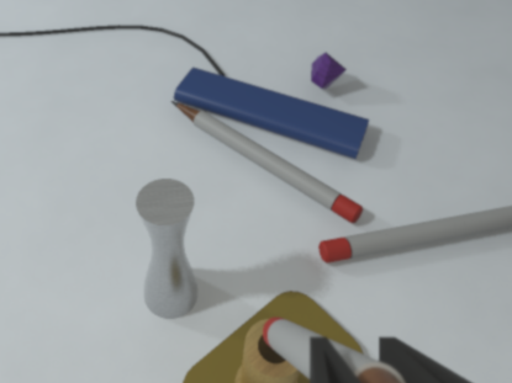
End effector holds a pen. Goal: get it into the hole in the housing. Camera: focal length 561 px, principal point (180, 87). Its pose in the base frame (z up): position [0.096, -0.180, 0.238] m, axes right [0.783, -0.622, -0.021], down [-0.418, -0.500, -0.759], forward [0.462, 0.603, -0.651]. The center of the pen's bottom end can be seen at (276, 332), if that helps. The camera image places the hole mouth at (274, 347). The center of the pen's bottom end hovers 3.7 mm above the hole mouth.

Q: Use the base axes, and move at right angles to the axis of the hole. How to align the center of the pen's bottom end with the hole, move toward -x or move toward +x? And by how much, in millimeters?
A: -x, 3 mm
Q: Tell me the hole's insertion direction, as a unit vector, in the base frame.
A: [0.00, 0.00, -1.00]
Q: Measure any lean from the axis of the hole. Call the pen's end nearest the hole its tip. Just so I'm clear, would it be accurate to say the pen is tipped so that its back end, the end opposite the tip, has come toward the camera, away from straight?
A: Yes
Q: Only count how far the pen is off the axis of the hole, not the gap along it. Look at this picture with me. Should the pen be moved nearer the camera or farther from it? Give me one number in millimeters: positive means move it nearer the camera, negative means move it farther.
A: +4 mm
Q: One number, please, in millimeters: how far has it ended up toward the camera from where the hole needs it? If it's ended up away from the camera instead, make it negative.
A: -4 mm
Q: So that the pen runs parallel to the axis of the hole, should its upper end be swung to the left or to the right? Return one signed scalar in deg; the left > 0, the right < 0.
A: 10
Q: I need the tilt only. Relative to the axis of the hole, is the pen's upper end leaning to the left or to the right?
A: Right
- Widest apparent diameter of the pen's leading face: 26 px
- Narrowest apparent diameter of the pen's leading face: 23 px
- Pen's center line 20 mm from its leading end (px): (287, 338)
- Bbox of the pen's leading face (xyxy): [265, 319, 288, 345]
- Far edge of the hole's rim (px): (277, 331)
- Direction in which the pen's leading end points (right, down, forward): [0.00, 0.31, 0.95]
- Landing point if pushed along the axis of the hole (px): (276, 337)
